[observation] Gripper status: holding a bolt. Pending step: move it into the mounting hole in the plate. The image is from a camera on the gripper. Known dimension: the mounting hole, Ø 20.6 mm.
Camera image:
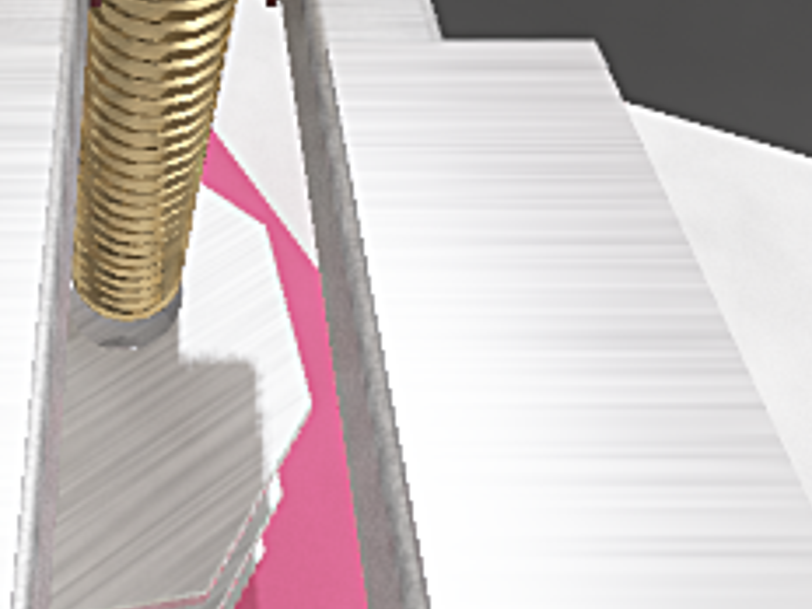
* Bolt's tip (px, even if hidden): (125, 266)
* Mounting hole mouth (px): (124, 289)
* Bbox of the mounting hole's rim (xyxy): [65, 233, 183, 350]
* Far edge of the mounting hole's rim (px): (125, 233)
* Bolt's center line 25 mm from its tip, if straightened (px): (127, 187)
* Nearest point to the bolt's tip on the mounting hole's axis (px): (124, 278)
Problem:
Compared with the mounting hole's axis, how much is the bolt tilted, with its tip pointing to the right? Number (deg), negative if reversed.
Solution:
-3
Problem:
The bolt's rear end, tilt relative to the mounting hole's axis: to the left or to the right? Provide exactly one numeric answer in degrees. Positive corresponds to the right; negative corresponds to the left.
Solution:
3
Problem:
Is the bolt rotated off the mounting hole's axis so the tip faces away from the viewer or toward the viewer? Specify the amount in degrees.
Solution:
1° away
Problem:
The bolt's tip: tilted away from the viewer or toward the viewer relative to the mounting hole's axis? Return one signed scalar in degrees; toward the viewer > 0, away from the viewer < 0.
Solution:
-1
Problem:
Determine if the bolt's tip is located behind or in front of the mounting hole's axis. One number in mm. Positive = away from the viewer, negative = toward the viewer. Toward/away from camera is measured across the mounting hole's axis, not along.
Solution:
2.1
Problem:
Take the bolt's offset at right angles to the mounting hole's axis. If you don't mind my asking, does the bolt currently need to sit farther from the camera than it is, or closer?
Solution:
closer
